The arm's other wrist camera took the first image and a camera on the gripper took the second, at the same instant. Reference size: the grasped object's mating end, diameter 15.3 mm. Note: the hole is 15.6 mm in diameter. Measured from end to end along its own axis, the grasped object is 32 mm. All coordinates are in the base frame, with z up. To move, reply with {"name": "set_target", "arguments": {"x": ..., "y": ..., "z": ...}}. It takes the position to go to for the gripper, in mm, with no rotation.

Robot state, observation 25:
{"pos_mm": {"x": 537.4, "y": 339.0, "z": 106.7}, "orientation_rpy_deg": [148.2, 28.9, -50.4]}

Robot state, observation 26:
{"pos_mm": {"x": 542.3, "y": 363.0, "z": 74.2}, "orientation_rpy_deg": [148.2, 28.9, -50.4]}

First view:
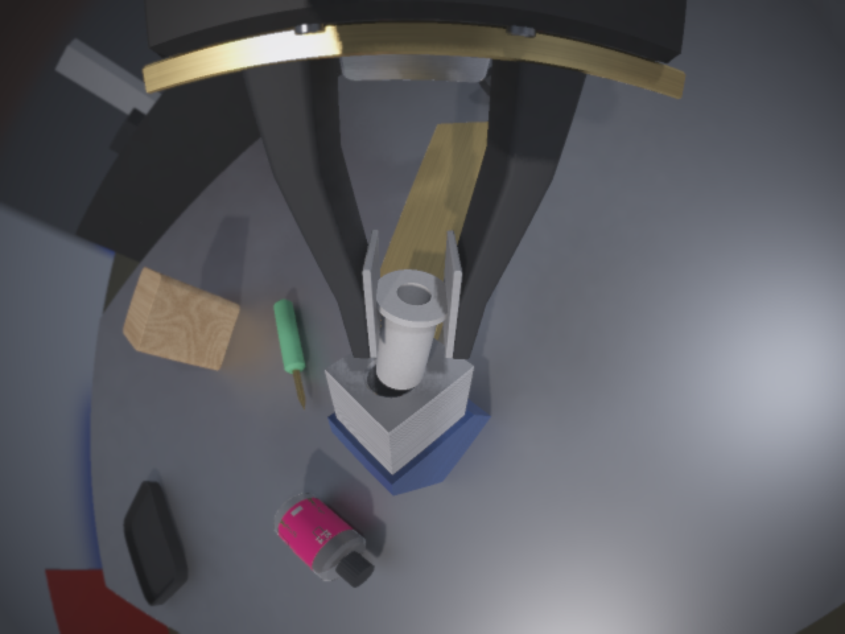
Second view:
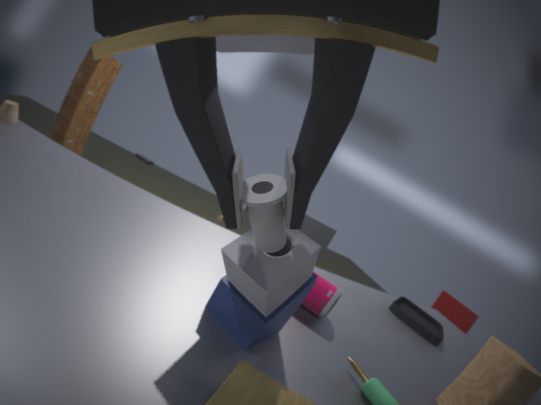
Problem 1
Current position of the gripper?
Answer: {"x": 542.3, "y": 363.0, "z": 74.2}

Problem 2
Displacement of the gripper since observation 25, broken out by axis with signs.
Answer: {"x": 4.9, "y": 24.0, "z": -32.5}
